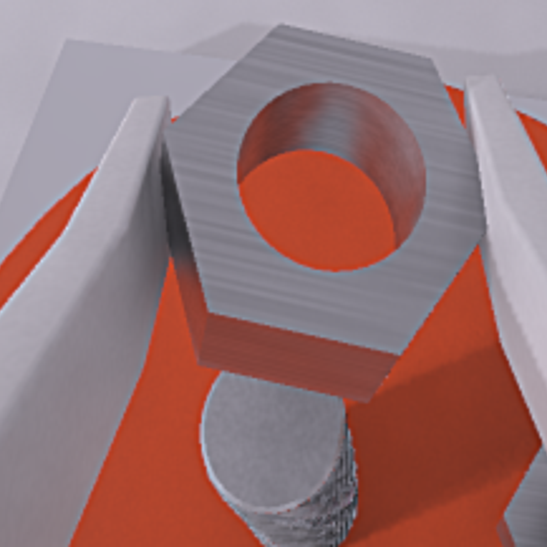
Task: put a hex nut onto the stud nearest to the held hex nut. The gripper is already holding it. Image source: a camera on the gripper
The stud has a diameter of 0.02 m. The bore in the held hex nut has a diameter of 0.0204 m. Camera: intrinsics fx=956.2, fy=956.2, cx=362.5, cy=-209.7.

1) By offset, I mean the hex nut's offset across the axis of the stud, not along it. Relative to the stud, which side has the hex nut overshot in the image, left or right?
Right
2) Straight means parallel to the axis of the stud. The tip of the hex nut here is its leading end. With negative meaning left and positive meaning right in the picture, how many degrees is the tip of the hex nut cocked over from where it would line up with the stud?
-12°
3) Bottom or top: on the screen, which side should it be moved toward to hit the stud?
bottom
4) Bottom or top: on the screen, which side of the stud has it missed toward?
top
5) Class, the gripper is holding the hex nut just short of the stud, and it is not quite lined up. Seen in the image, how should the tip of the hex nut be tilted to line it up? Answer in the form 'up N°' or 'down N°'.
up 3°
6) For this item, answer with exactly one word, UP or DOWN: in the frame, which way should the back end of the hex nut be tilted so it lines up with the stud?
DOWN
